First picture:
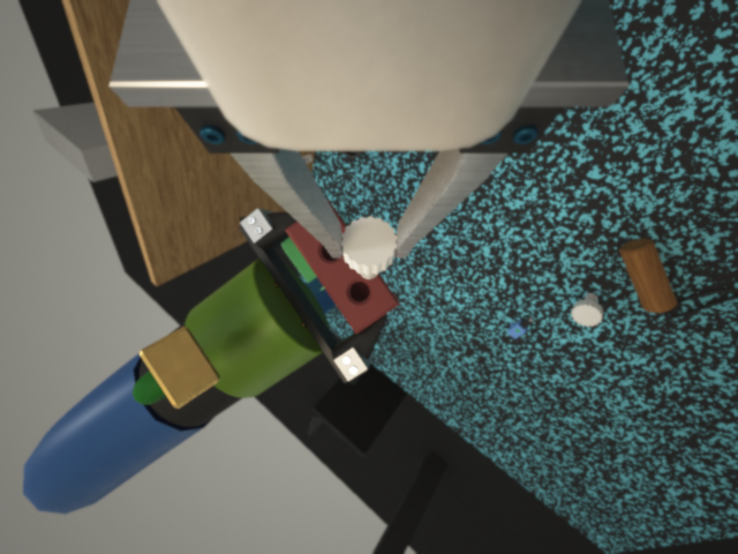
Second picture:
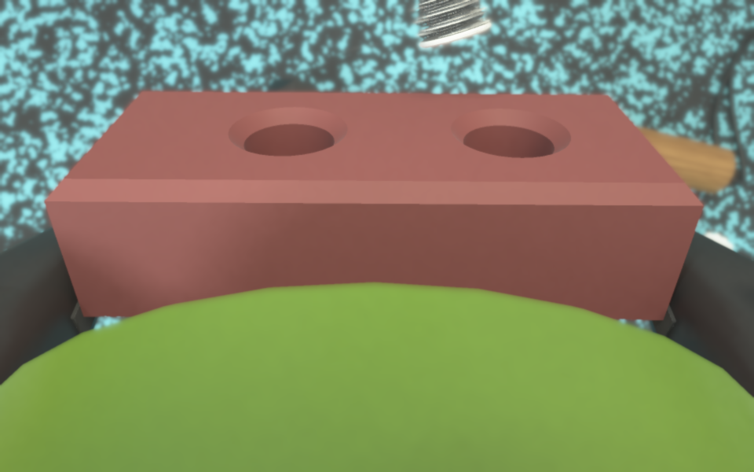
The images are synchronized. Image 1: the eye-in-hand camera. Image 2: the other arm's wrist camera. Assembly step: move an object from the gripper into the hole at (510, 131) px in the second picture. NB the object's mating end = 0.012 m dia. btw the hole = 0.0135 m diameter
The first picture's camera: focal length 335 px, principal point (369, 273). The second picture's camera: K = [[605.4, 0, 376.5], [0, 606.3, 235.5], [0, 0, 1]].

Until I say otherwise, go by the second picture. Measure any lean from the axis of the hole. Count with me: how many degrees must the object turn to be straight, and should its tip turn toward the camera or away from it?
9 degrees, away from the camera.
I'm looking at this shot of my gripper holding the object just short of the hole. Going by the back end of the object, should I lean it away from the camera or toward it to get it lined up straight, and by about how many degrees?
Toward the camera, 9°
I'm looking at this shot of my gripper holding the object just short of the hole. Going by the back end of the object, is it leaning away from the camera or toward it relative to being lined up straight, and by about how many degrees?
Away from the camera, 9°
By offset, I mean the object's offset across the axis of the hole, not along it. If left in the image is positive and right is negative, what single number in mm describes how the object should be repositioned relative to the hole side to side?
-10 mm
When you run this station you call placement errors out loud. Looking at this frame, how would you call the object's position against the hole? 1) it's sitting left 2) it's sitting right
1
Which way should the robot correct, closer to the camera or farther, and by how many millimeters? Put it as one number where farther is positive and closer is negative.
-11 mm
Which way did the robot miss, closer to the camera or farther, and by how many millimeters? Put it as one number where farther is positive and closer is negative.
+11 mm
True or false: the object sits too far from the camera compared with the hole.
True
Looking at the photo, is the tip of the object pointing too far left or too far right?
It's pointing too far right.
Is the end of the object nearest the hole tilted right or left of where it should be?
right
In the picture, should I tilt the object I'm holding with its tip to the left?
Yes
